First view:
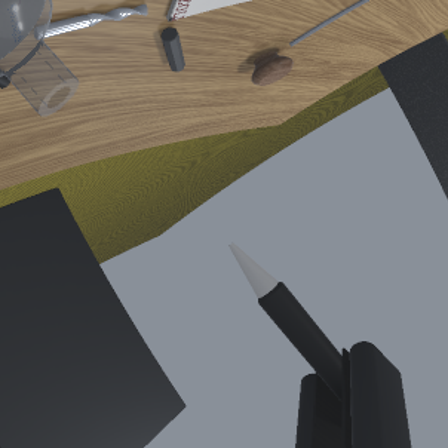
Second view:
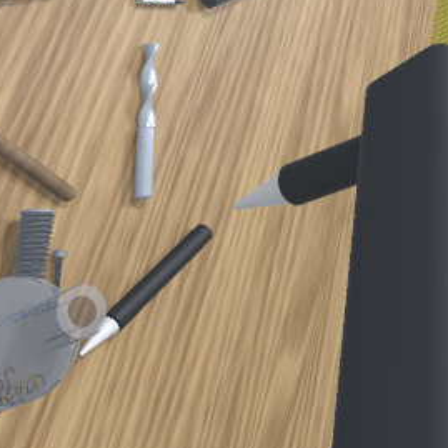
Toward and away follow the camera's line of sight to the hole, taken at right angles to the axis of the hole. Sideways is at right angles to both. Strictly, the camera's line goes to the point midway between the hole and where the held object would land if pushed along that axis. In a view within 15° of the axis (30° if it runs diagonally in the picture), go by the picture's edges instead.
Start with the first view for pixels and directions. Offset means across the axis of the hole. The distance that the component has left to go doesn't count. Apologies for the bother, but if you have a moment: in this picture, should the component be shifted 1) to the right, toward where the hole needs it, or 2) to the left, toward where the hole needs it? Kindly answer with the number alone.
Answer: 2

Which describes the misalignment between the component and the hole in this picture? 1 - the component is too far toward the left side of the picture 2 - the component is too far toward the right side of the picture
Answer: 2

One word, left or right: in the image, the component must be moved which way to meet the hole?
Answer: left

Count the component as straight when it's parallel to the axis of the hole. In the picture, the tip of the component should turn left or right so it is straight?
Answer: left

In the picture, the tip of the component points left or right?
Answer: right

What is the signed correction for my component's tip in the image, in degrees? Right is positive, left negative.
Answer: -3°

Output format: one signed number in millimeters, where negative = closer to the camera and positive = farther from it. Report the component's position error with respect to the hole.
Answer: 2

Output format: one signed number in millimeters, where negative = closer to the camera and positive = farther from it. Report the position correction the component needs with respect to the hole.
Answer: -2

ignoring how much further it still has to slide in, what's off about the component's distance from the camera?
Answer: it's too far
